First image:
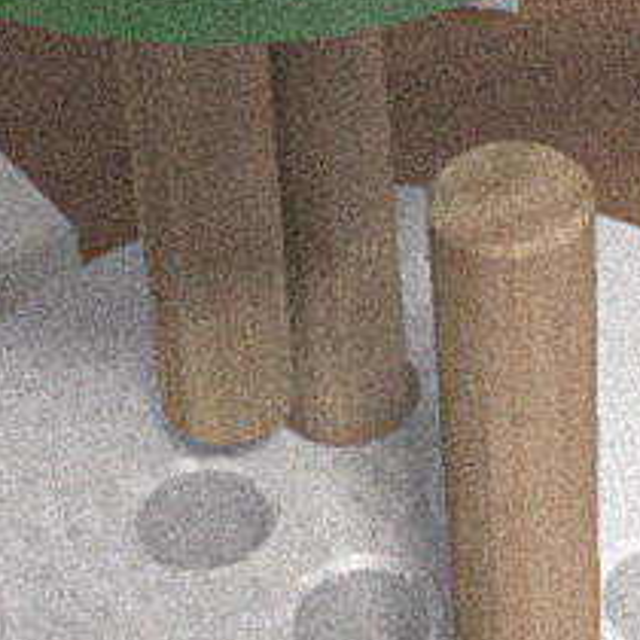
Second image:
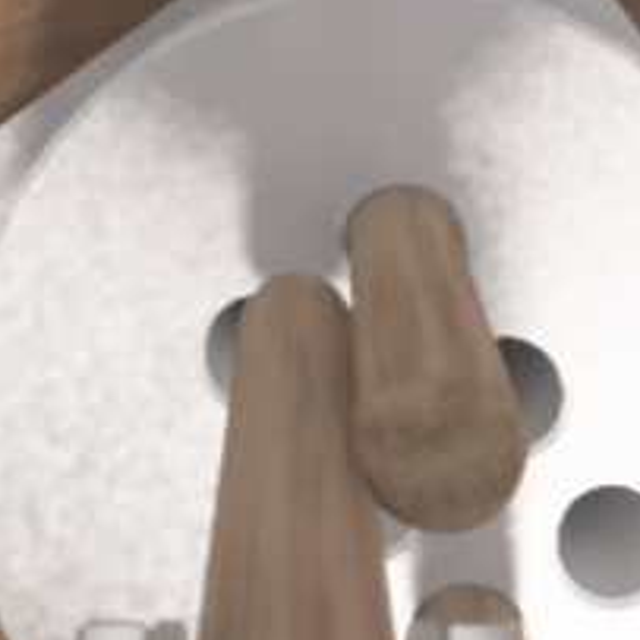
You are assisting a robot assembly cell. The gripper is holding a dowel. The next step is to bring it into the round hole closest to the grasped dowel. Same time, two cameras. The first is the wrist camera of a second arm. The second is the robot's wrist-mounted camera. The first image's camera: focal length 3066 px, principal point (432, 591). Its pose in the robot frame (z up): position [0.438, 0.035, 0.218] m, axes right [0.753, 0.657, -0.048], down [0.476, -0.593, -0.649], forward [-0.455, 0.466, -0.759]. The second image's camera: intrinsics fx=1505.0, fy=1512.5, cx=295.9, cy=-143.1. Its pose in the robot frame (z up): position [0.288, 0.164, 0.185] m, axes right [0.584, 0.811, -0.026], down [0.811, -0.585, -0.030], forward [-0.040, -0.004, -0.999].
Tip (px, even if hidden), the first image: (228, 401)
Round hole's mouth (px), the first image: (202, 512)
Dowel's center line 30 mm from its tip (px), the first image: (196, 88)
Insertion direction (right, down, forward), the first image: [0.05, 0.65, 0.76]
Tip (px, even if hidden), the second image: (296, 328)
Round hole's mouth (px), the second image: (259, 352)
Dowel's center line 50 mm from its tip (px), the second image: (296, 596)
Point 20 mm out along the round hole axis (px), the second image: (246, 430)
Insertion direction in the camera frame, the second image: [0.03, 0.03, 1.00]
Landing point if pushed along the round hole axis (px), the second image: (298, 307)
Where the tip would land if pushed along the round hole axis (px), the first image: (237, 464)
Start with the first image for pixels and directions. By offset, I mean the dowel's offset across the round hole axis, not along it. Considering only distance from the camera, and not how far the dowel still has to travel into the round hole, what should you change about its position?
Move it closer to the camera
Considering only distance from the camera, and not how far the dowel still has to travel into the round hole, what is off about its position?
It is too far from the camera
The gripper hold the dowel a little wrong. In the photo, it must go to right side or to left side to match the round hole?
Left side
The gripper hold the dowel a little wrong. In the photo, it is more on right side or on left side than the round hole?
Right side
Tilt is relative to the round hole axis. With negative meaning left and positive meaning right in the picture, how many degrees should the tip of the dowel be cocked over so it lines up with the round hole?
2°
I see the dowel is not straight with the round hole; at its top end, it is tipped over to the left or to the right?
It is tipped to the right.
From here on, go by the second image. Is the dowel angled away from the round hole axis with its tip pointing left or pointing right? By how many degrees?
Left, 1°
